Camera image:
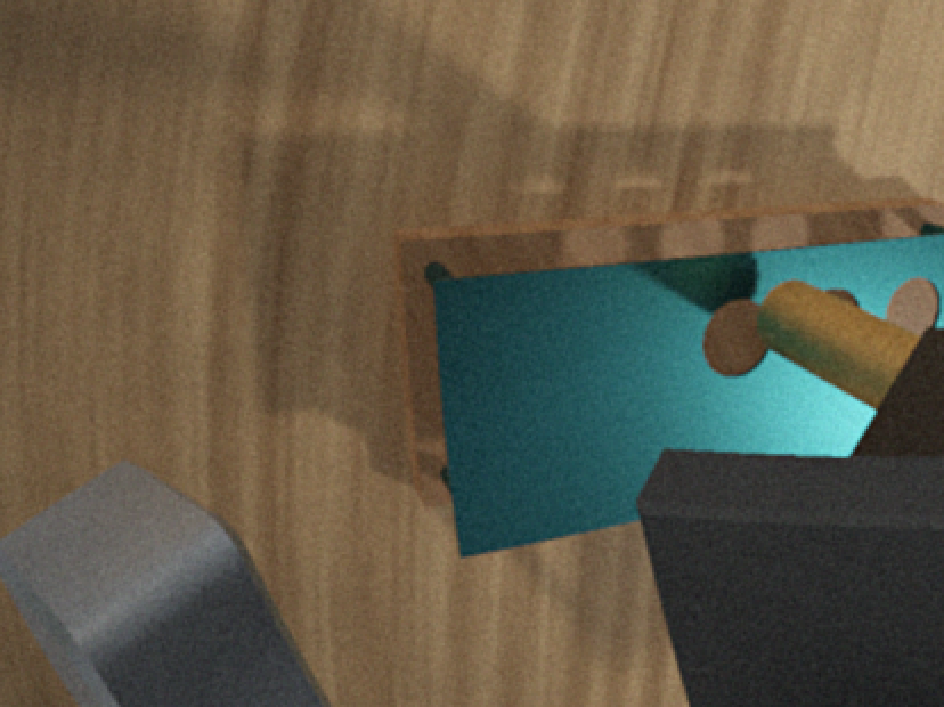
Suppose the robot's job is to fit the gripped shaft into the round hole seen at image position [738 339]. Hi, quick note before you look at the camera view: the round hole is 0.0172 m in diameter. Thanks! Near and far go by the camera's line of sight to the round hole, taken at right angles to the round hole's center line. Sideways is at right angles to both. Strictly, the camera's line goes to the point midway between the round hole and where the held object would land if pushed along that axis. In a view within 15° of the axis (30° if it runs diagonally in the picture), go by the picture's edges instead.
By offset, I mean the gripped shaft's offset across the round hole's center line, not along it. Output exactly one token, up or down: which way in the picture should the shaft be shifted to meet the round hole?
down
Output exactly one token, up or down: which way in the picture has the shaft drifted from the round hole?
up
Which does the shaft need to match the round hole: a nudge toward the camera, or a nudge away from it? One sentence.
It needs a nudge toward the camera.
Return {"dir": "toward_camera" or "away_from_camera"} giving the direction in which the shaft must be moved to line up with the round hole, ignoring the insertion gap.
{"dir": "toward_camera"}
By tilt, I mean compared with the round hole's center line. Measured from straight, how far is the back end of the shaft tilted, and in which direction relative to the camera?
4°, away from the camera
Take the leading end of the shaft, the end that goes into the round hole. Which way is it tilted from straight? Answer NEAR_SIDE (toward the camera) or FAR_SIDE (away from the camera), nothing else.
NEAR_SIDE
